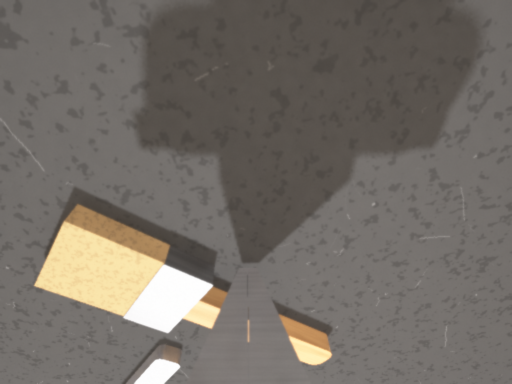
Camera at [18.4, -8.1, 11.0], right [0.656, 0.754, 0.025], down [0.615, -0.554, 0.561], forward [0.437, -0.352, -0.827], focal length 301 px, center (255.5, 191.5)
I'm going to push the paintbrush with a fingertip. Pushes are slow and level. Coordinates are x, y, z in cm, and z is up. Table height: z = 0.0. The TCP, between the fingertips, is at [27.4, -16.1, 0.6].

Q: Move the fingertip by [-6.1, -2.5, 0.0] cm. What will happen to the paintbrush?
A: It slides along with almost no turn.

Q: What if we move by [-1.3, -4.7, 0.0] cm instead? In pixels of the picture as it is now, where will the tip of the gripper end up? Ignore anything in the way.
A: [167, 301]

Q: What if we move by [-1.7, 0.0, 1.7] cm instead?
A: [221, 284]

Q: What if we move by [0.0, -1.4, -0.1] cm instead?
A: [228, 283]
